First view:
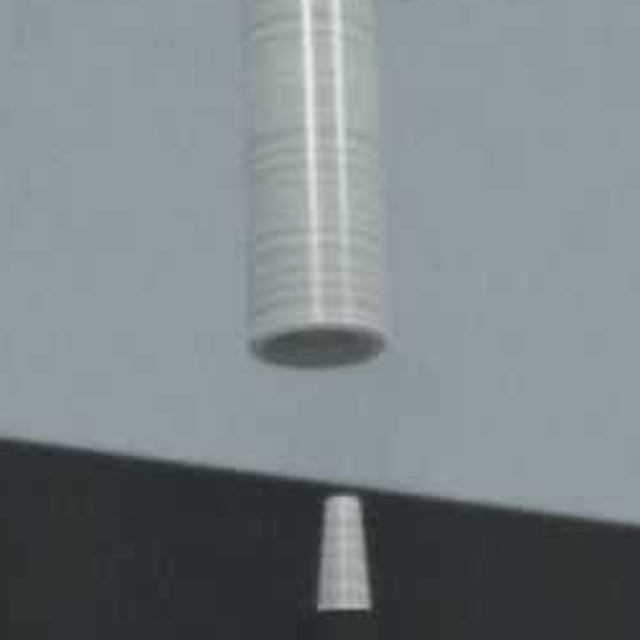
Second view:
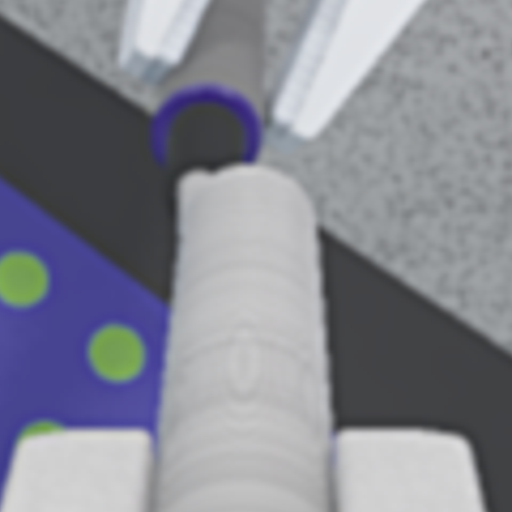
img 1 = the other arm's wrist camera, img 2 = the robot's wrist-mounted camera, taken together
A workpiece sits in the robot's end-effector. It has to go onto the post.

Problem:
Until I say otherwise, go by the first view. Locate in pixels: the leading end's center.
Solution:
[317, 349]
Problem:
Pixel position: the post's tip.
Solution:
[342, 500]
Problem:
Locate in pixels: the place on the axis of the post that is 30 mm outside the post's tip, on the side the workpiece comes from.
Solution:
[338, 123]
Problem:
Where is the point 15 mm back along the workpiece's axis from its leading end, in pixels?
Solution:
[311, 158]
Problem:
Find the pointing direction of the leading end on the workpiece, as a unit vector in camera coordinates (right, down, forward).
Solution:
[0.04, 0.92, -0.39]
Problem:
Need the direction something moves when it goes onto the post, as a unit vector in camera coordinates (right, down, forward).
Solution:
[0.01, 0.93, -0.36]
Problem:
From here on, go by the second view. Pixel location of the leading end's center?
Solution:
[249, 225]
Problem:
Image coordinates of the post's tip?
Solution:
[194, 234]
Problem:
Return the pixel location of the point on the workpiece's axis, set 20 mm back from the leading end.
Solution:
[246, 372]
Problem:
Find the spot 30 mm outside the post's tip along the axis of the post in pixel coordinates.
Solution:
[167, 439]
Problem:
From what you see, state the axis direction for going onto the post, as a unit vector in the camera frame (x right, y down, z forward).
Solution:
[0.02, -0.25, 0.97]
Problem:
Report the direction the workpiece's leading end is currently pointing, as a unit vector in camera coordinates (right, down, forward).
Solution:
[0.01, -0.29, 0.96]
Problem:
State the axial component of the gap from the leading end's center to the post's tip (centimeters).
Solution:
0.95
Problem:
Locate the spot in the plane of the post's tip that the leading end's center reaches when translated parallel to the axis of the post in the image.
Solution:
[251, 176]
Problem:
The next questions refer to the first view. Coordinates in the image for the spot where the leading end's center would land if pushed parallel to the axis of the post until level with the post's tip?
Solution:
[318, 477]
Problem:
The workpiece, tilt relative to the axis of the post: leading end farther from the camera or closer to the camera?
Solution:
Closer
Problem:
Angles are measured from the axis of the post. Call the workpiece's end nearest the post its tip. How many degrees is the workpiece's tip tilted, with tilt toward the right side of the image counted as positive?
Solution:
1.6°
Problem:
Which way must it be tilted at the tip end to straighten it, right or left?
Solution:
left
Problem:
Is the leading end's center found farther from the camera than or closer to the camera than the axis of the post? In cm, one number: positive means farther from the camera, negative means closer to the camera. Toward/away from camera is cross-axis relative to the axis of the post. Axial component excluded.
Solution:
-0.71
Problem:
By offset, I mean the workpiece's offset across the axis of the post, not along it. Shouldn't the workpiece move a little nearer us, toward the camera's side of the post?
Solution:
No
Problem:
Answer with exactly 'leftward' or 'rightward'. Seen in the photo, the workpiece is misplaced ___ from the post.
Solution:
leftward
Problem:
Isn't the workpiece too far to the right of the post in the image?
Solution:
No
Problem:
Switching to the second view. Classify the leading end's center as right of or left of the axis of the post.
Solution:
Right
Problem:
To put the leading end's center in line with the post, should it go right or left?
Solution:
Left
